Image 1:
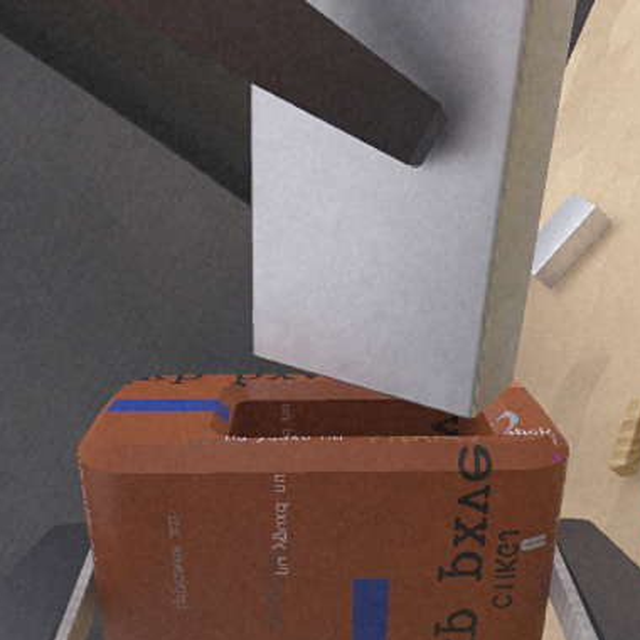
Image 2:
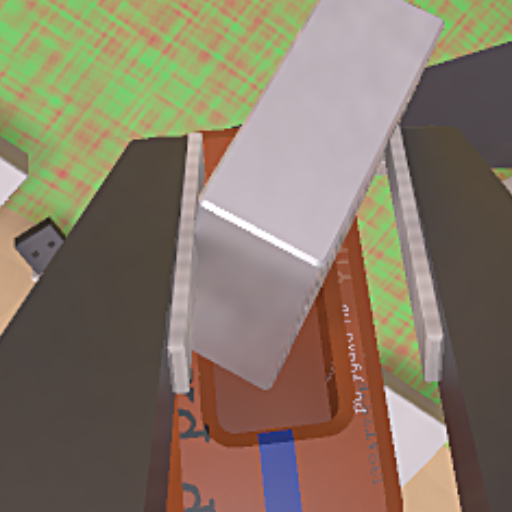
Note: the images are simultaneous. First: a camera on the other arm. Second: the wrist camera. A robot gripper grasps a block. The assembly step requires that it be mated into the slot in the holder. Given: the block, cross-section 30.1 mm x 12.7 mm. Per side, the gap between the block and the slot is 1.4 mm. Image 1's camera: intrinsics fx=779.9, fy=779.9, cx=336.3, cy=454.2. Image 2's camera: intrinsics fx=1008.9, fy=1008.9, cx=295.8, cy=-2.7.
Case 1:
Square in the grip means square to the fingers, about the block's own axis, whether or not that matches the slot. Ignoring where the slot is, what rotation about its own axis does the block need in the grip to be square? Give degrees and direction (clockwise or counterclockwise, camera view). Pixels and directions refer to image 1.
29° counterclockwise
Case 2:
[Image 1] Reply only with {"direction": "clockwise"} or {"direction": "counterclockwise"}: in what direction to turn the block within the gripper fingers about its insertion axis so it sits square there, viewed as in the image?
{"direction": "counterclockwise"}
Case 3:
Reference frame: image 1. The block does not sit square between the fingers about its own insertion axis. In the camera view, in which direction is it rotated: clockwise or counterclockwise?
Clockwise
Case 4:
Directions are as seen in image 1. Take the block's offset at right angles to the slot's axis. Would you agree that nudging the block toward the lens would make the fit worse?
Yes
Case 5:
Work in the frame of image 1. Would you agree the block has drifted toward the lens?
Yes
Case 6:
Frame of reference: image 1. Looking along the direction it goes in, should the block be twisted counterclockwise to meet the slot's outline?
Yes.
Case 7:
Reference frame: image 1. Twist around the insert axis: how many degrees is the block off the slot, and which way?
34°, clockwise
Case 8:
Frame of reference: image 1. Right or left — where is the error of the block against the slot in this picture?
Right
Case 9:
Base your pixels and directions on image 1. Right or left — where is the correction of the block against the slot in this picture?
Left
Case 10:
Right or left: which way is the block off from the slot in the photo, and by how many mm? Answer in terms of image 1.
Right, 2.3 mm
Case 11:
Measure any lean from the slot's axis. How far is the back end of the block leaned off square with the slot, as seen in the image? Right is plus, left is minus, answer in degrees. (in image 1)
2°
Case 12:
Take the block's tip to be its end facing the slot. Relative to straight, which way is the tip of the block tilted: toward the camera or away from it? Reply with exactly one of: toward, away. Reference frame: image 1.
away
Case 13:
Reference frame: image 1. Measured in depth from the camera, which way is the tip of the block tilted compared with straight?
Away from the camera
